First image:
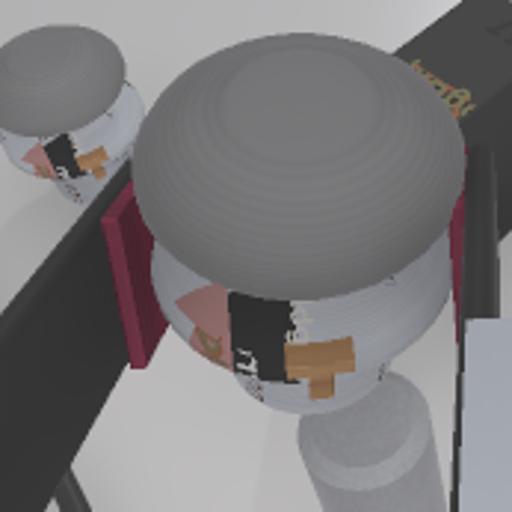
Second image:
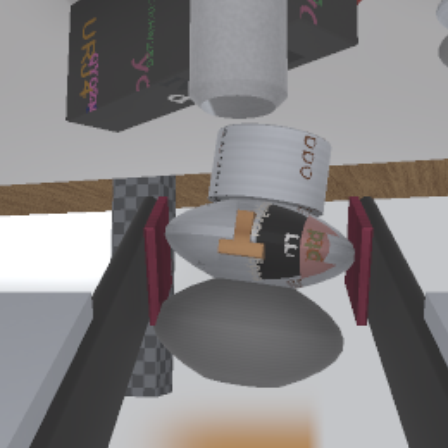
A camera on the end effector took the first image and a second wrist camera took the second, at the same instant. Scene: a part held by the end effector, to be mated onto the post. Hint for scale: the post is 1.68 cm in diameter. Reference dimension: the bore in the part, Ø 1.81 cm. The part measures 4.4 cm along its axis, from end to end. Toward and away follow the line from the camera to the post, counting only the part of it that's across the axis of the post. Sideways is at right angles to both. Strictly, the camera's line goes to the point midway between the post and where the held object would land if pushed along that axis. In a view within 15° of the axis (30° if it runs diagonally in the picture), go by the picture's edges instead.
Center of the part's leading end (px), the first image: [312, 341]
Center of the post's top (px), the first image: [362, 419]
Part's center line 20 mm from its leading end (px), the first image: [307, 246]
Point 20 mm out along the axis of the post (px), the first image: [338, 334]
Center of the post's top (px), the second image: [238, 107]
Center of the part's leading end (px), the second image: [274, 139]
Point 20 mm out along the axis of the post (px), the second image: [237, 224]
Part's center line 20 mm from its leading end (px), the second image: [259, 247]
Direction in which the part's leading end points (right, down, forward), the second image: [0.14, -0.98, 0.11]
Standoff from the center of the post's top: 3.0 mm
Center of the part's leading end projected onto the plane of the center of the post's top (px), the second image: [274, 124]
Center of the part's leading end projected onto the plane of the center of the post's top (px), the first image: [316, 353]

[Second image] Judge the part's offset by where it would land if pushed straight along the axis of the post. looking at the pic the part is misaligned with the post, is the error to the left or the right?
to the right

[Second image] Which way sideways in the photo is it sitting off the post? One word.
right

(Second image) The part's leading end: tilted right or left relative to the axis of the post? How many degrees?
8° right

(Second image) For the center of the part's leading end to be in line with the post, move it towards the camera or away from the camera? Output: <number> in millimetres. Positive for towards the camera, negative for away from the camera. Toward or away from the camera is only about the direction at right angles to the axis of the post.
9.7

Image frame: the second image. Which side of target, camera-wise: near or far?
Far.

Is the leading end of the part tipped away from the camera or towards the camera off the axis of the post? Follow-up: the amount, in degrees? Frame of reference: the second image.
1° towards

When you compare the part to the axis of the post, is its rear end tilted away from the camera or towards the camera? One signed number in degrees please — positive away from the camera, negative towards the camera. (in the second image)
1
